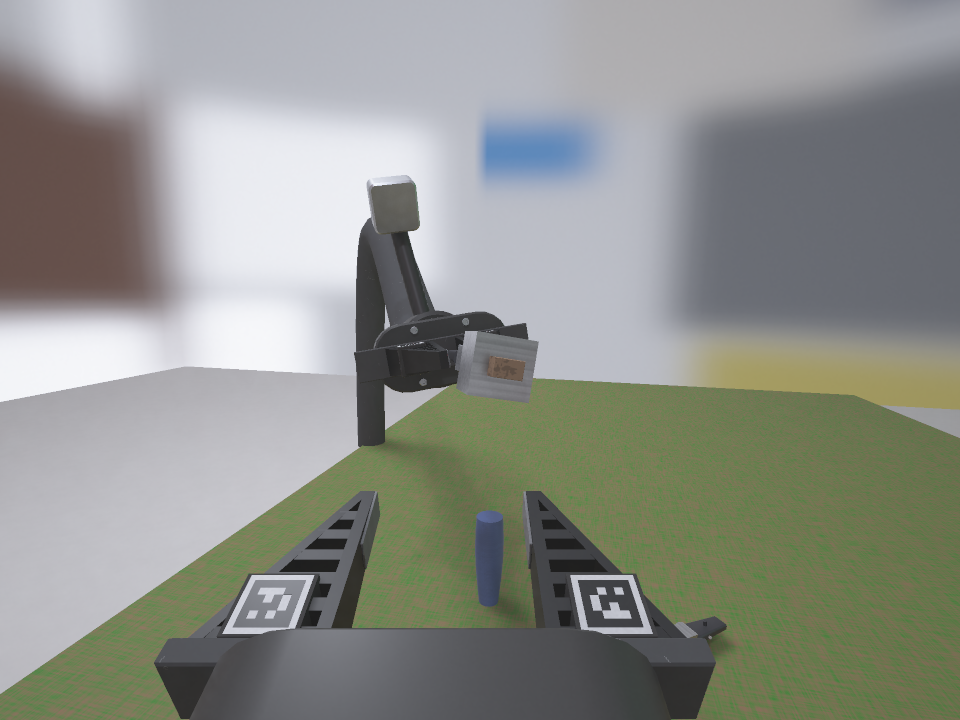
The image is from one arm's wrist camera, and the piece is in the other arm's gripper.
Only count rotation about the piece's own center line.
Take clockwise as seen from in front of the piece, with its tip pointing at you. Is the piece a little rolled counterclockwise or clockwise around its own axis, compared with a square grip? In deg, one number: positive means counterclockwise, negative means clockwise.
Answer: -19
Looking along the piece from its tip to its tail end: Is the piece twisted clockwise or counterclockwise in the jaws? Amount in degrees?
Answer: Clockwise, 19°
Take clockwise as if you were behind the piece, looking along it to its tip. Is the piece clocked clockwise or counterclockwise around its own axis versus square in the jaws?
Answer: Counterclockwise
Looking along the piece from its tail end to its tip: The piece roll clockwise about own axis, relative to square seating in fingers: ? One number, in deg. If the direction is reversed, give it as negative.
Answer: -19
